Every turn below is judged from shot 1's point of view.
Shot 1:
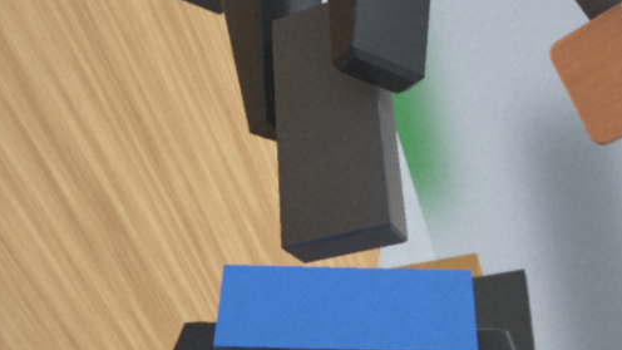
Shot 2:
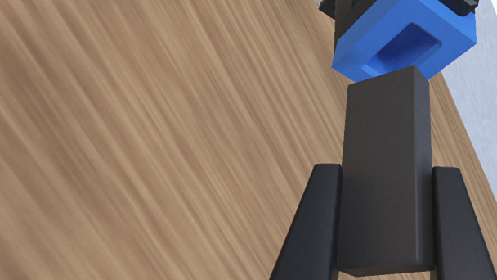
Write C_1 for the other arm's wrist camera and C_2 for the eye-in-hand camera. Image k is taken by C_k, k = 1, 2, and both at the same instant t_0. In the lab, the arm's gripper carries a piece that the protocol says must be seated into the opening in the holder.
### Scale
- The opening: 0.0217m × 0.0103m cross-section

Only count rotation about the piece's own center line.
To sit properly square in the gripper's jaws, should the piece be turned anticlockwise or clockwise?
anticlockwise

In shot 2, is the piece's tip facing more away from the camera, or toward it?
away
